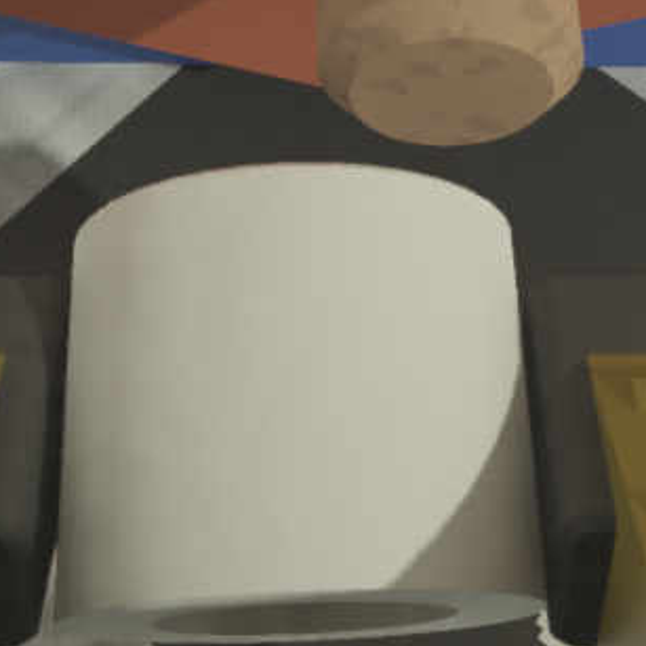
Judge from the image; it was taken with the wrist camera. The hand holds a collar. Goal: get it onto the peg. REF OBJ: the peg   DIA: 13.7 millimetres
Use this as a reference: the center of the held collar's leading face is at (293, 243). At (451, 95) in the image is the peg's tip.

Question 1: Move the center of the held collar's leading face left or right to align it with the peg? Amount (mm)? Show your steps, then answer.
Leading end at (293, 243), peg at (451, 95)
Gap along the axis ≈ 4.9 mm
Pushed straight on, it lands at (295, 161)
Its miss has a component of 156.1 px left
Scale that way ≈ 18.9 px/mm
Offset = 156.1 / 18.9 = 8.3 mm
Answer: 8.3 mm right
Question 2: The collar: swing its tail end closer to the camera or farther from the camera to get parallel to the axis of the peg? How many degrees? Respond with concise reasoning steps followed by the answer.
Leading end at (293, 243)
10 mm back along its center line: (298, 437)
If it were straight, that would be at (289, 431)
The difference has a component of 7.5 px farther from the camera
At about 6.75 px/mm, that's 7.5 / 6.75 = 1.1 mm
Its tail end leans asin(1.1 / 10) = 6° that way, so its leading end points closer to the camera
Answer: 6° closer
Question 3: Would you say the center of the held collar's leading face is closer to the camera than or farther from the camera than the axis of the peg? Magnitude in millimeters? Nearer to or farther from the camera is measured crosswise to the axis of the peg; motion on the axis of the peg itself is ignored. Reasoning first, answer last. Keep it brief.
Leading end at (293, 243), peg at (451, 95)
Gap along the axis ≈ 4.9 mm
Pushed straight on, it lands at (295, 161)
Its miss has a component of 64.6 px farther from the camera
Scale that way ≈ 9.55 px/mm
Offset = 64.6 / 9.55 = 6.8 mm
Answer: 6.8 mm farther
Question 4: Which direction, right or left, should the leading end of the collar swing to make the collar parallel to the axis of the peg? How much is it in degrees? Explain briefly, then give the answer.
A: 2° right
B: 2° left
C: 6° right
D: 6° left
Leading end at (293, 243)
10 mm back along its center line: (298, 437)
If it were straight, that would be at (289, 431)
The difference has a component of 7.8 px right
At about 20.39 px/mm, that's 7.8 / 20.39 = 0.4 mm
Its tail end leans asin(0.4 / 10) = 2° that way, so its leading end points left
Answer: A
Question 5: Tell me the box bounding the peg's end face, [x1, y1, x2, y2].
[350, 38, 553, 145]
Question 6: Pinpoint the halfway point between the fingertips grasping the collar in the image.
(300, 335)
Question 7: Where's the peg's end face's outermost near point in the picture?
(455, 38)
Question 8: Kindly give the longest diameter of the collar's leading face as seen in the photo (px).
434
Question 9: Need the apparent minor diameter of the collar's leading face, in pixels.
146
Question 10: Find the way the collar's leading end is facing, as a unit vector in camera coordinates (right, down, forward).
[-0.04, -0.87, 0.49]
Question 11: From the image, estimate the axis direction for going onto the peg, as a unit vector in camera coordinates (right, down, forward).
[0.00, -0.81, 0.58]
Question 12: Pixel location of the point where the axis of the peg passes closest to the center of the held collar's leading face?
(455, 181)
